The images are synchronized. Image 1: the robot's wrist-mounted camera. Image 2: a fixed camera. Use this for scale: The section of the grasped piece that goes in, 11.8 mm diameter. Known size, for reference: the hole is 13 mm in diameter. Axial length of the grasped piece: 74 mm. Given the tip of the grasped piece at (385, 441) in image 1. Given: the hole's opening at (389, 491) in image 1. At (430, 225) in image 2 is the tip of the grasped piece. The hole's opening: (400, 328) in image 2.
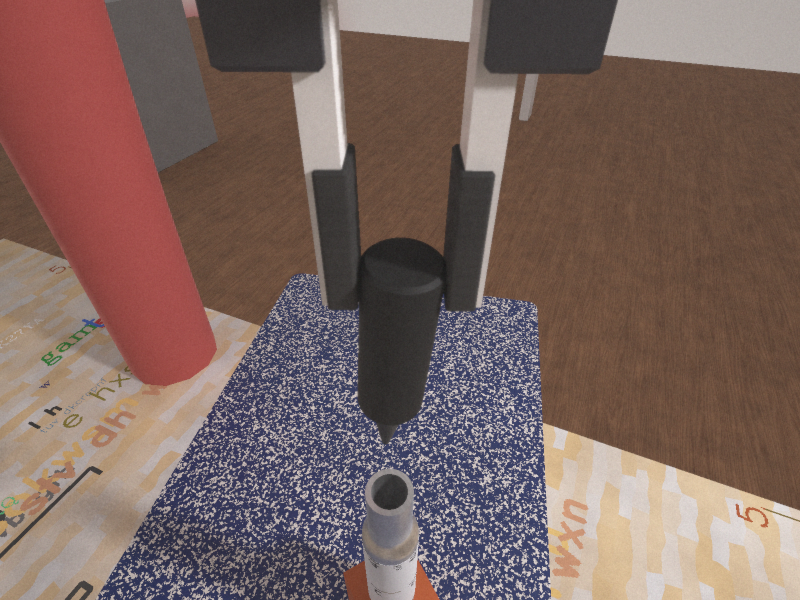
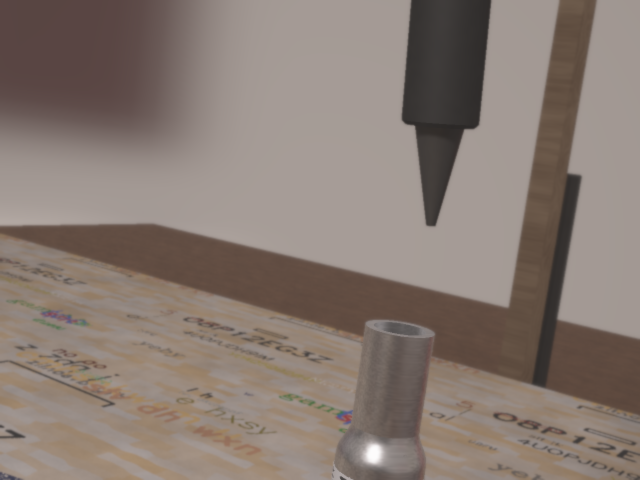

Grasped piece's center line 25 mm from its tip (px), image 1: (390, 395)
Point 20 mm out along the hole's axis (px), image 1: (388, 461)
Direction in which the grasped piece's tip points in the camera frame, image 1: [-0.07, 0.71, 0.70]
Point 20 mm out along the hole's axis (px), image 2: (412, 247)
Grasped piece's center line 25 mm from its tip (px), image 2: (440, 121)
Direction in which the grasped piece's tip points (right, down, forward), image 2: [-0.06, 0.98, 0.18]
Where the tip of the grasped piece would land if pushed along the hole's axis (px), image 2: (414, 330)
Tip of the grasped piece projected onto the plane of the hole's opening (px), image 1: (386, 481)

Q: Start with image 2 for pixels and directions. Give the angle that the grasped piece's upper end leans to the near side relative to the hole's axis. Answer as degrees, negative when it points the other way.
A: 4

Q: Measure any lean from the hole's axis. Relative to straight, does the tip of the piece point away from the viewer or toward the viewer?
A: away

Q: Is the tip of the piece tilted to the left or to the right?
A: The tip is tilted to the right.

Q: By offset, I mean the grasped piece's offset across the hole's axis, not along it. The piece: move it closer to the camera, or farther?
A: Closer

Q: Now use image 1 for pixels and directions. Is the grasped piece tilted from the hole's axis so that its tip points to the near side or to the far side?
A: Far side

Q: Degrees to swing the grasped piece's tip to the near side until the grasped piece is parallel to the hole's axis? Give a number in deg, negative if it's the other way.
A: 3
